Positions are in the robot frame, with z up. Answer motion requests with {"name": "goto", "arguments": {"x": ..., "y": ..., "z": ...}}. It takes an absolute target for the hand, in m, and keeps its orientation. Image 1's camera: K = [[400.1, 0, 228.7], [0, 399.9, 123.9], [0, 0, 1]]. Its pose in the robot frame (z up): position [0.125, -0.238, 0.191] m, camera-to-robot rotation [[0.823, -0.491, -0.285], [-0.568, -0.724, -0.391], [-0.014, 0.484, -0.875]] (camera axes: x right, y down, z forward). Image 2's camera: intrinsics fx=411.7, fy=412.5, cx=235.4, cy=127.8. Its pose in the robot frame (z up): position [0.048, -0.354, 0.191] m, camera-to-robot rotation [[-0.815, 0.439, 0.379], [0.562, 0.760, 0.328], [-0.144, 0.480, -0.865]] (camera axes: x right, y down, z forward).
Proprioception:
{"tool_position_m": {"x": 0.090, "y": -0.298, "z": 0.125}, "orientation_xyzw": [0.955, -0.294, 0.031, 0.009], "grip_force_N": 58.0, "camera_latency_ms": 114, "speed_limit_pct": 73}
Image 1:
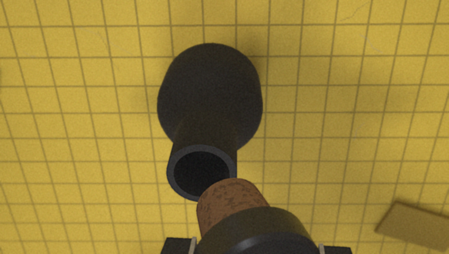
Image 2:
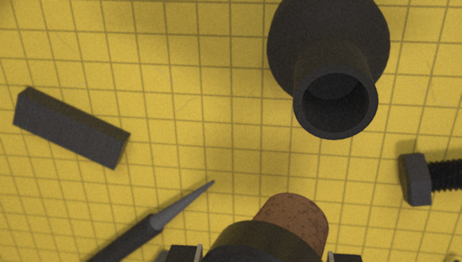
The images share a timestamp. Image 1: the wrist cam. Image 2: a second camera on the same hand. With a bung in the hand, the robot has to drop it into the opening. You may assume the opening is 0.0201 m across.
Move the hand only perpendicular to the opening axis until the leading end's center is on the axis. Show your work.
Now at {"x": 0.090, "y": -0.298, "z": 0.125}
Move by {"x": -0.018, "y": -0.008, "z": 0.000}
x: 0.090 - 0.018 = 0.072
y: -0.298 - 0.008 = -0.306
z: 0.125 + 0.000 = 0.125
Answer: {"name": "goto", "arguments": {"x": 0.072, "y": -0.306, "z": 0.125}}

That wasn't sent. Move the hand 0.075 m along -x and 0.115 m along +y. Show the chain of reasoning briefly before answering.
Now at {"x": 0.090, "y": -0.298, "z": 0.125}
Move by {"x": -0.075, "y": 0.115, "z": 0.000}
x: 0.090 - 0.075 = 0.015
y: -0.298 + 0.115 = -0.183
z: 0.125 + 0.000 = 0.125
Answer: {"name": "goto", "arguments": {"x": 0.015, "y": -0.183, "z": 0.125}}

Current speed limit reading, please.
73%
